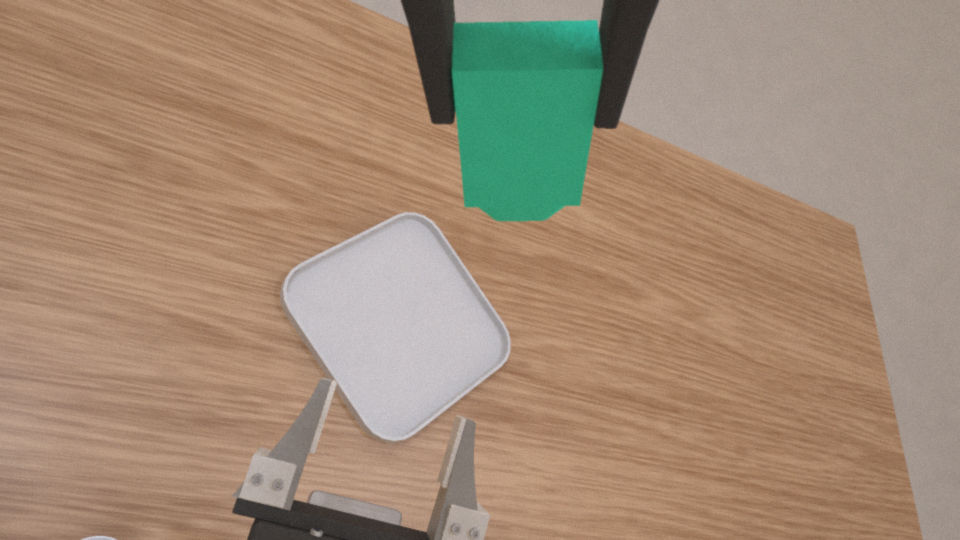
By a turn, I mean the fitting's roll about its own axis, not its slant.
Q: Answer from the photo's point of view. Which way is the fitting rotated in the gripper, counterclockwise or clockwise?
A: Counterclockwise
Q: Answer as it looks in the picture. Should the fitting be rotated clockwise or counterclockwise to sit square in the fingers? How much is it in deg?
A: Clockwise, 3 degrees
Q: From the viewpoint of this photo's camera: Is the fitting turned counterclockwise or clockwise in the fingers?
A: Counterclockwise
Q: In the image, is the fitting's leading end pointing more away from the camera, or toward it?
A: Away
